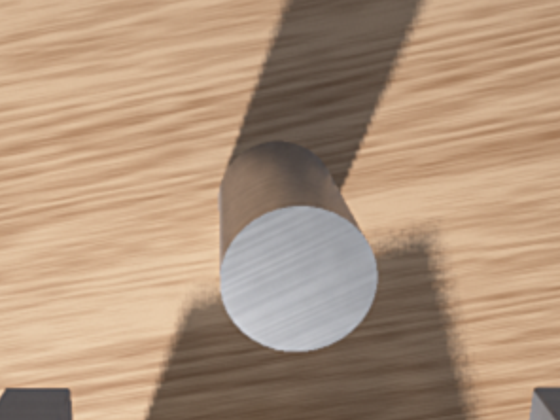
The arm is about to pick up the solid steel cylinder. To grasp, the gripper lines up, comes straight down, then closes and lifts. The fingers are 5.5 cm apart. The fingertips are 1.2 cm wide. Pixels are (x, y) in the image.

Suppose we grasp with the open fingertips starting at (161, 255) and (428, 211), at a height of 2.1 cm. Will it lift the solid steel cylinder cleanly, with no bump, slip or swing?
Yes
